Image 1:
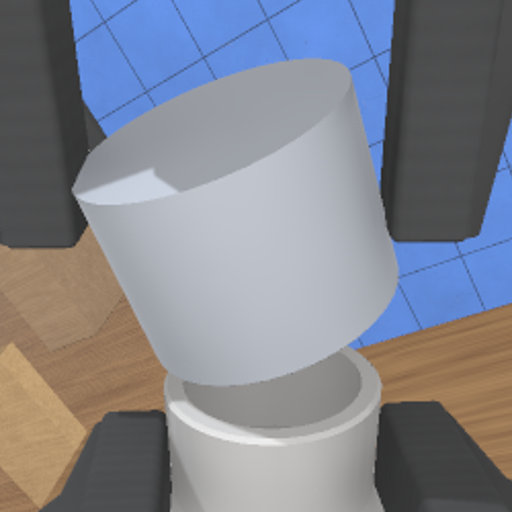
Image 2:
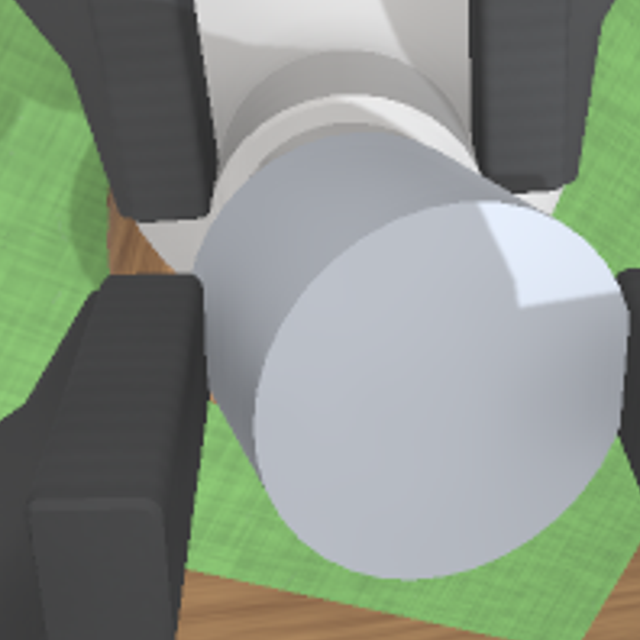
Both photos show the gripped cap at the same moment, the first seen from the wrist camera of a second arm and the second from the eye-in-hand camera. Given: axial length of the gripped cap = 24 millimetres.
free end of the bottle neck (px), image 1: (271, 378)
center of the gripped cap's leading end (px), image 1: (272, 304)
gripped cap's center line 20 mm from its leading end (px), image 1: (217, 157)
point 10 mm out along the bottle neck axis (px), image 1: (271, 308)
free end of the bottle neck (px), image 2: (350, 232)
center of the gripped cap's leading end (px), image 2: (352, 297)
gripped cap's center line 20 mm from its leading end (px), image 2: (434, 381)
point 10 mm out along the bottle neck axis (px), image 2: (353, 276)
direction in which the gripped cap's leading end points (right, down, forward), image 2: [-0.32, -0.34, 0.88]
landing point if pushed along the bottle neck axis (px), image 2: (349, 255)
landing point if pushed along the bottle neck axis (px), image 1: (272, 368)
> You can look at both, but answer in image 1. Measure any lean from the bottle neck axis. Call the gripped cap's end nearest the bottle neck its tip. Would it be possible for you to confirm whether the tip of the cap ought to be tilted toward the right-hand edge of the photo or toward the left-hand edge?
It ought to be tilted toward the left-hand edge.
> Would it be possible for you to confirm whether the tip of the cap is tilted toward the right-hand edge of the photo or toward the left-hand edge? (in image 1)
It is tilted toward the right-hand edge.
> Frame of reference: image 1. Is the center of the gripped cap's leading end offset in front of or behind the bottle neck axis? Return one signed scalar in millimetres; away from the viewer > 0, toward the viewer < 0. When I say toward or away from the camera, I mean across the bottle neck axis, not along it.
3
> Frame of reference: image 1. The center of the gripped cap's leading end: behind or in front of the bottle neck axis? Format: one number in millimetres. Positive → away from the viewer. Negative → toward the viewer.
3
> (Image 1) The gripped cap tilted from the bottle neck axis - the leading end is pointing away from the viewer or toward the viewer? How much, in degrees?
away, 6°
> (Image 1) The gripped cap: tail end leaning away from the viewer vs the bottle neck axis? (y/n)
no
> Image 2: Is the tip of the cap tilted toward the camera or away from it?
away
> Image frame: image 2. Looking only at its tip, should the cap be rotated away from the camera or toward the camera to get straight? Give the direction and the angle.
Toward the camera, 5°
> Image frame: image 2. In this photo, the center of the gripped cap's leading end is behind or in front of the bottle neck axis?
behind
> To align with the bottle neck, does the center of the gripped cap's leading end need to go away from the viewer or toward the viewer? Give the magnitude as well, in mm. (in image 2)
toward, 3 mm
